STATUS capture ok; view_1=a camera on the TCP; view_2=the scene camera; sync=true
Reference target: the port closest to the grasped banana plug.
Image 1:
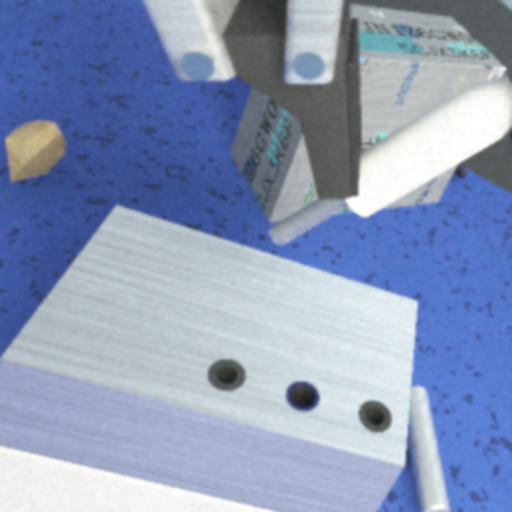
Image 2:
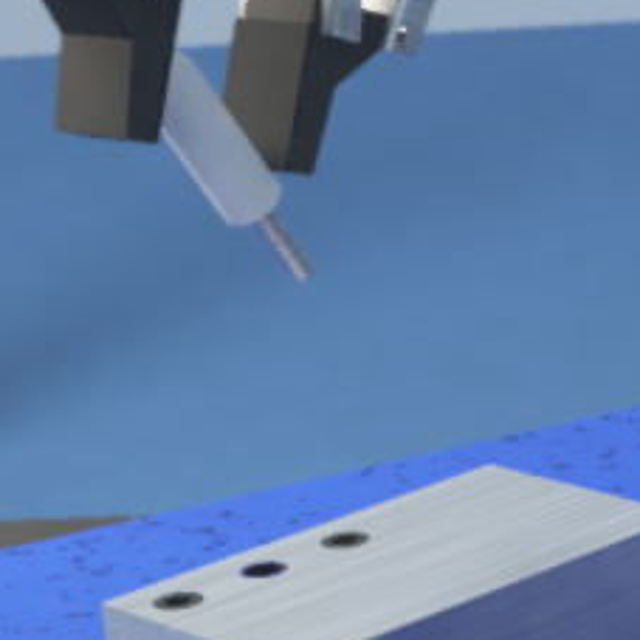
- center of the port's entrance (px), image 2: [345, 540]
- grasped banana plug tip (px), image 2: [304, 274]
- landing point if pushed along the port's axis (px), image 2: [331, 532]
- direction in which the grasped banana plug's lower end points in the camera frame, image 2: [0.43, 0.71, 0.56]
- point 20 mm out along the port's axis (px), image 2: [333, 427]
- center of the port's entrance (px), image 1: [226, 374]
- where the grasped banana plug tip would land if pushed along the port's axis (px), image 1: [214, 393]
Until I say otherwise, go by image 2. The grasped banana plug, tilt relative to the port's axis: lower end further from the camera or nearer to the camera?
further
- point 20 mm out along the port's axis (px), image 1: [251, 312]
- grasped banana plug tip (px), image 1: [275, 236]
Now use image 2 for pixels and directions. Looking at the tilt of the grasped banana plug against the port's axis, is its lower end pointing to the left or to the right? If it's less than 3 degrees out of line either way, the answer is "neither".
right
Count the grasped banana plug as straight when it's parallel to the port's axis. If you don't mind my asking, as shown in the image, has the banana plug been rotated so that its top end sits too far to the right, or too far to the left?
Its top end sits 24° too far to the left.
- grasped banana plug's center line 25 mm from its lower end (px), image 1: [385, 171]
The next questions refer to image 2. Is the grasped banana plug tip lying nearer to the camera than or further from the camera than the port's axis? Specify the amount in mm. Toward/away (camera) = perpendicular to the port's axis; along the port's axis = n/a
4.9 mm further
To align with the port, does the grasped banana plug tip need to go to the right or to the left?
right
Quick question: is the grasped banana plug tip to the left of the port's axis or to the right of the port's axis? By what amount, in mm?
2.2 mm left
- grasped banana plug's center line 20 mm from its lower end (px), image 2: [246, 193]
